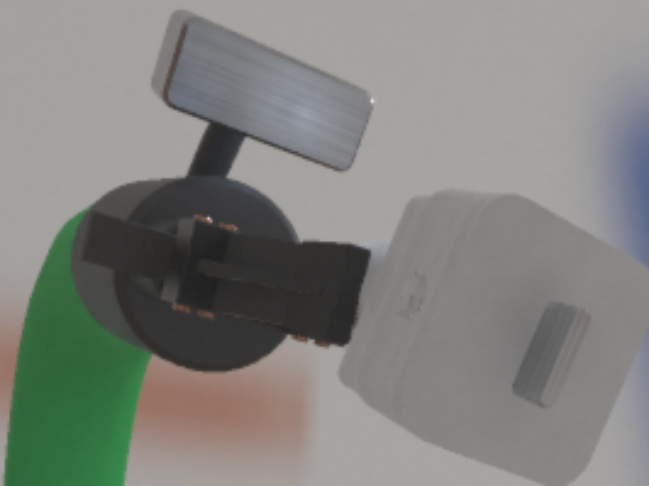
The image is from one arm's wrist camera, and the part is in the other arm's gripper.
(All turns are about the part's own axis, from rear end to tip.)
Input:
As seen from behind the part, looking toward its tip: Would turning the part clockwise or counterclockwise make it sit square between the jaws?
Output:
clockwise
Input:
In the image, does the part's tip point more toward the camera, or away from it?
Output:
toward
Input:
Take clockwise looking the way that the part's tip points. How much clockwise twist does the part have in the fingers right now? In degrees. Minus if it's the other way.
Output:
-7
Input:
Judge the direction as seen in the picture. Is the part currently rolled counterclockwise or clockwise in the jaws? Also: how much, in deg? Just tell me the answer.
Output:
7° clockwise
